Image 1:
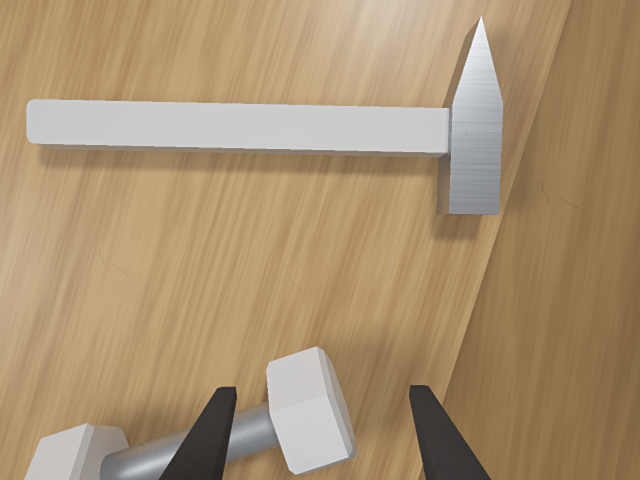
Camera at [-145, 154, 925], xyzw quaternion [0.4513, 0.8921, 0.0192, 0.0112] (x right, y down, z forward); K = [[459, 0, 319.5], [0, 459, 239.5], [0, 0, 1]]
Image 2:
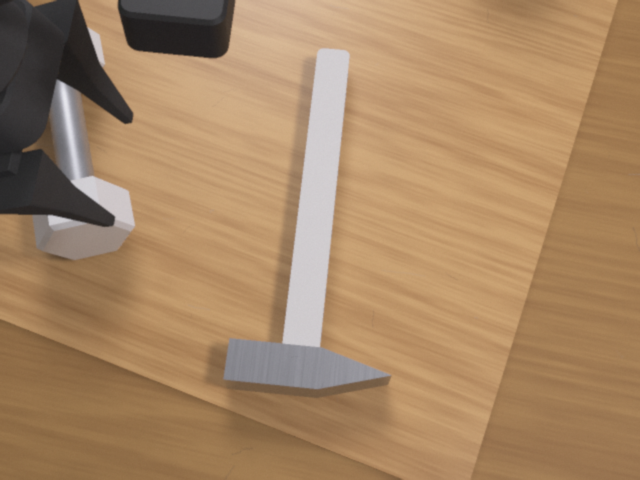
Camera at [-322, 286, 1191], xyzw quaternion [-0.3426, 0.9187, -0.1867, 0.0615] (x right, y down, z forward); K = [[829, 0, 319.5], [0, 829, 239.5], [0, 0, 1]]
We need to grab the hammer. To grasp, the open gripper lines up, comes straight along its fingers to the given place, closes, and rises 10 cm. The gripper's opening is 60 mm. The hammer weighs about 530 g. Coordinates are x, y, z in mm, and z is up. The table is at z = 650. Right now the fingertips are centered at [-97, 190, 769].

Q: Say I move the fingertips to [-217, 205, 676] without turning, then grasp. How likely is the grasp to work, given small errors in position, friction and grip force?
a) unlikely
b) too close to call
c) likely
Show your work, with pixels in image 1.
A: Open fingertips: [421, 168] and [532, 167]
Their height above the table: 26 mm
Way in: clear.
The fingers overlap it by 3 mm from their tips.
Width at the pads: 26 mm
Once gripped, the pads press on it head-on.
Weight: about 530 g
Center of mass: [439, 138]
The pads can hold that.
Answer: c
